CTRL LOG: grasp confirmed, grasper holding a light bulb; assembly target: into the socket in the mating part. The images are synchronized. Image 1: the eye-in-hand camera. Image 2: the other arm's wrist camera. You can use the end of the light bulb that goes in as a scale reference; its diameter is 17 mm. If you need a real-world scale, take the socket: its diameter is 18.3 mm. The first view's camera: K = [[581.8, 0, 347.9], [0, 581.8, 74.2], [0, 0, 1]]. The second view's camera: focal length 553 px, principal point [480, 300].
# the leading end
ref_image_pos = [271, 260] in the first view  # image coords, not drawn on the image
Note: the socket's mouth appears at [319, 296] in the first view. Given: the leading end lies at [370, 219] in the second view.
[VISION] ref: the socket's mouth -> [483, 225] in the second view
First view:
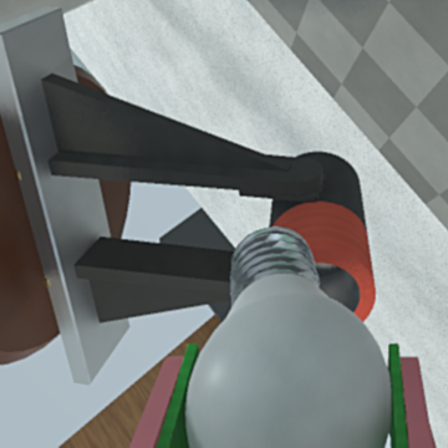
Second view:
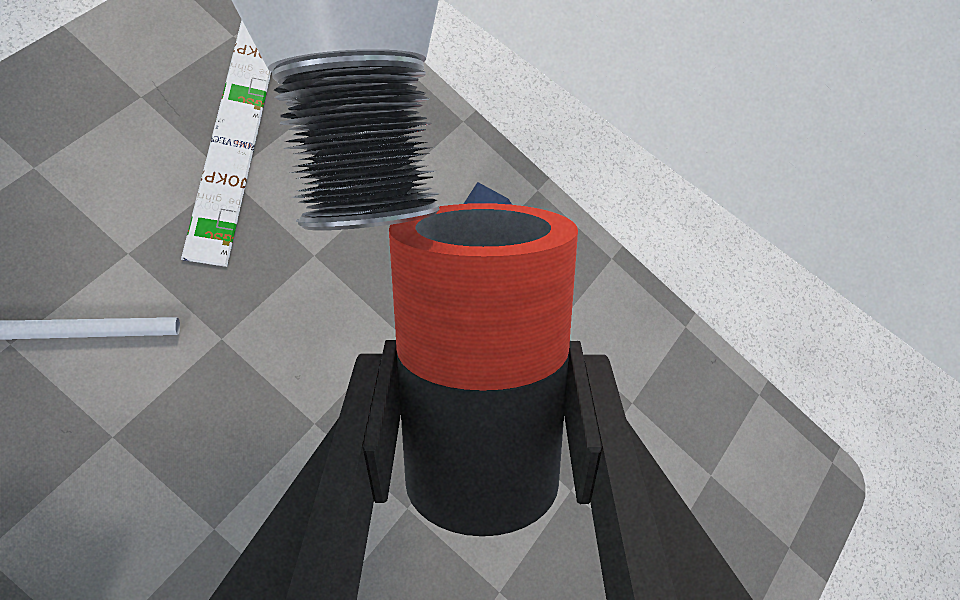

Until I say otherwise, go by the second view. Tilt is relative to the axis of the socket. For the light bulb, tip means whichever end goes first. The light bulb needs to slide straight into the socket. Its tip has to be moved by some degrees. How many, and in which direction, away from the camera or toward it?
9 degrees, away from the camera.
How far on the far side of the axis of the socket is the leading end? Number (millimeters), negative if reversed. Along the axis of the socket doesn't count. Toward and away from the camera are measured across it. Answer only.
-7.9
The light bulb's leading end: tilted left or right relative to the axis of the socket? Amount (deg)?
right, 4°
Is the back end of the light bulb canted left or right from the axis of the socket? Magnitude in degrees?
left, 4°
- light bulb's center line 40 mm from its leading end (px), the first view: [294, 421]
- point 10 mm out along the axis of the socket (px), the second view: [483, 149]
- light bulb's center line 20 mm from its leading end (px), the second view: [344, 35]
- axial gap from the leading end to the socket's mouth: 3.3 mm
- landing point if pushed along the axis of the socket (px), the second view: [373, 246]
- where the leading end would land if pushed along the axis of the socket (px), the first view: [272, 250]
